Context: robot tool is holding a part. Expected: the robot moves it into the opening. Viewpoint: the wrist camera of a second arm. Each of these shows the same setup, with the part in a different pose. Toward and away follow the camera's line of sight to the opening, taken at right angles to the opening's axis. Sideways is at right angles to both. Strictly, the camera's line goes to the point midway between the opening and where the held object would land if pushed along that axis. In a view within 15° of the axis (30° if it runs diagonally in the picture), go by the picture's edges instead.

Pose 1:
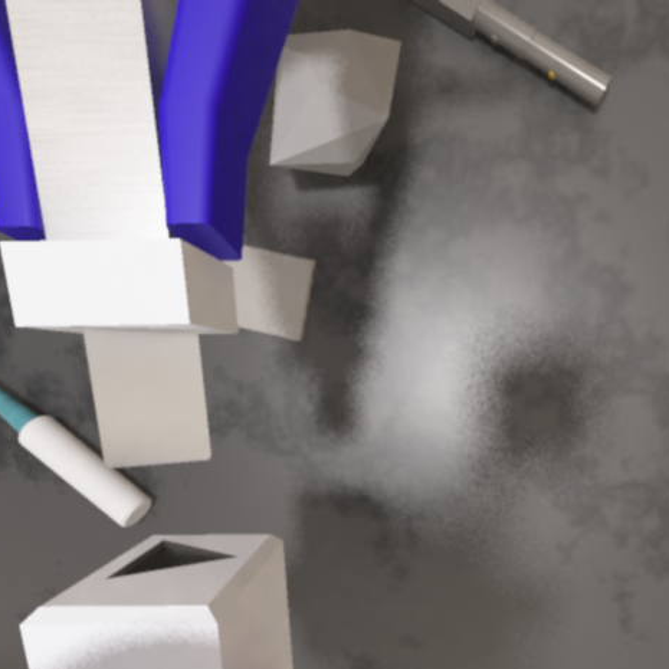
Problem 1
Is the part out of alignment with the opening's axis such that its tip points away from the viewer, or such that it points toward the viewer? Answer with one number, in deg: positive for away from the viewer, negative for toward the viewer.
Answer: 0
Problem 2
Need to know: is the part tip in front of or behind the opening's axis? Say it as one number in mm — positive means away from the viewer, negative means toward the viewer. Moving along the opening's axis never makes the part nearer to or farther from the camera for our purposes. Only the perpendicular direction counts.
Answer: 0.0

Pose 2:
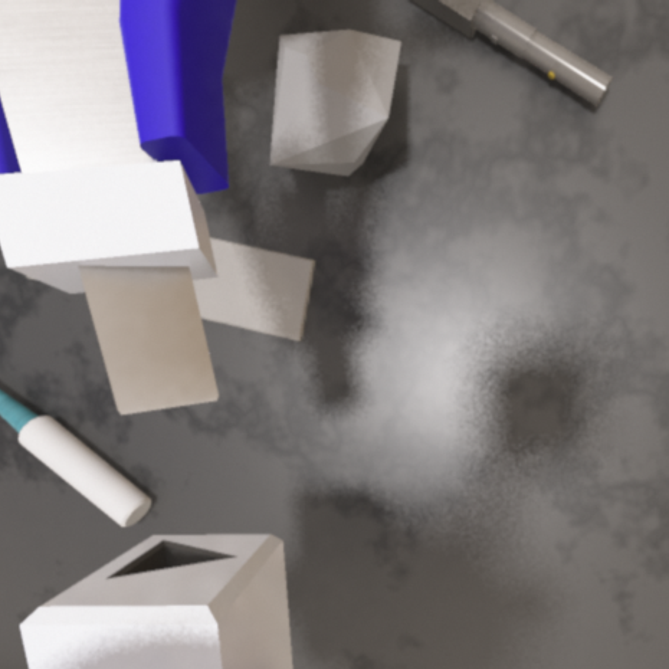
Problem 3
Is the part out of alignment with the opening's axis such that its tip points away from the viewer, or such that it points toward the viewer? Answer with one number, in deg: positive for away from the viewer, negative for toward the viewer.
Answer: -3
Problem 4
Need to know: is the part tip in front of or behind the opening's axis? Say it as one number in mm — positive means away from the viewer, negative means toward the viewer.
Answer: -1.0
